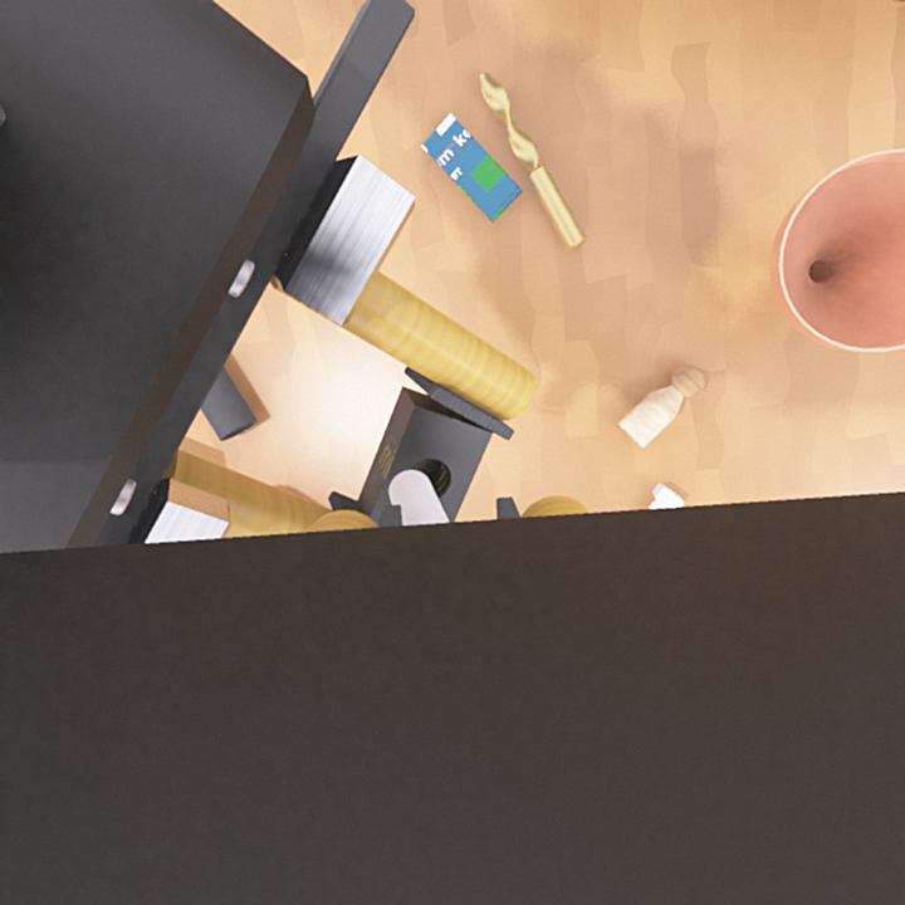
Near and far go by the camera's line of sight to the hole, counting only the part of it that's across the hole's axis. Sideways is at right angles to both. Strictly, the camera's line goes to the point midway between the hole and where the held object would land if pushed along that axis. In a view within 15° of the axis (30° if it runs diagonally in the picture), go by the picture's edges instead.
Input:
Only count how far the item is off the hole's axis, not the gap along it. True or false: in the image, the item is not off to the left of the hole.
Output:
False
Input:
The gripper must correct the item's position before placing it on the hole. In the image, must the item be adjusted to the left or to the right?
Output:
To the right
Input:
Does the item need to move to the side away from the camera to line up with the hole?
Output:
Yes
